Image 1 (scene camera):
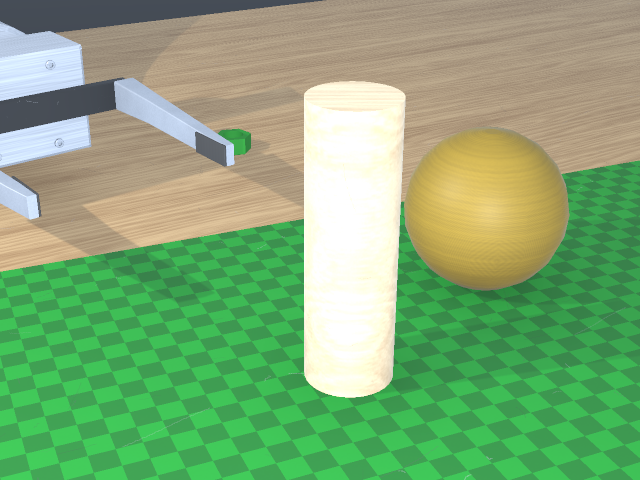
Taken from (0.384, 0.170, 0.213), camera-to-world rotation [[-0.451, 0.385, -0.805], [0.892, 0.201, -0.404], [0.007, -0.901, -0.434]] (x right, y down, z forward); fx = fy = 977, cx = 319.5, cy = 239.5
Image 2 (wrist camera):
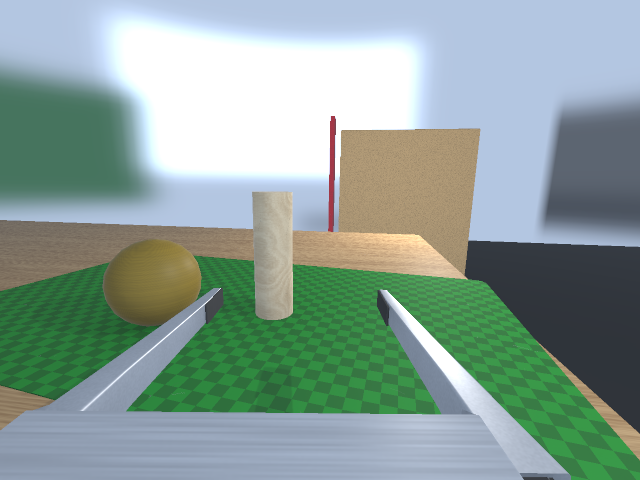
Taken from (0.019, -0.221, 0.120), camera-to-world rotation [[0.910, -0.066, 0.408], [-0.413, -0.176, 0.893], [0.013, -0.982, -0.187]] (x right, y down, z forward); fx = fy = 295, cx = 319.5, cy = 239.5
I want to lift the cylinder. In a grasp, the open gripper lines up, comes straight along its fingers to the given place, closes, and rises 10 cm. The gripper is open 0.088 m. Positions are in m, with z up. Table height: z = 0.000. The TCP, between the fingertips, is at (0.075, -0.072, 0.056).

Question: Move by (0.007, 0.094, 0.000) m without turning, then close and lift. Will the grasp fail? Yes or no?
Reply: Yes

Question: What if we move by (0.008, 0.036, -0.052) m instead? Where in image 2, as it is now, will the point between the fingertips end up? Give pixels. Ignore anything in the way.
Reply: (293, 345)

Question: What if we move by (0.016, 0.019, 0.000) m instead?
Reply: (313, 283)

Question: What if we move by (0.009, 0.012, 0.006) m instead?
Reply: (306, 279)

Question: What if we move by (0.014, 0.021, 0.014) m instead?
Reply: (309, 262)

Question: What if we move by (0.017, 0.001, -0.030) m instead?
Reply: (326, 339)

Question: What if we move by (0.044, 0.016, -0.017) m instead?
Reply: (352, 303)

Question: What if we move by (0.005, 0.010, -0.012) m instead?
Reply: (301, 308)
